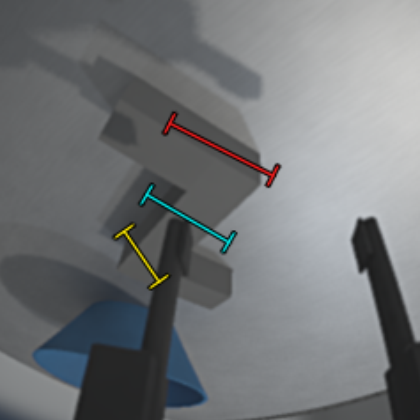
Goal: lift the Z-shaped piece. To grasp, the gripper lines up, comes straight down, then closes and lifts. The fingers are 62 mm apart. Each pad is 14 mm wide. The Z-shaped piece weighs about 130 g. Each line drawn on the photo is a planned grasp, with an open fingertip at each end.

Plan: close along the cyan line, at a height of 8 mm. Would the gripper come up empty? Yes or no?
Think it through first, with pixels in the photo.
Open fingertips: (146, 194) and (228, 242)
Way in: clear.
The fingers overlap it by 17 mm from their tips.
Width at the pads: 26 mm
Once gripped, the pads press on it head-on.
Weight: about 130 g
Center of mass: (178, 220), 0 mm horizontally from the middle of where it's gripped
The pads can hold that.
Answer: No
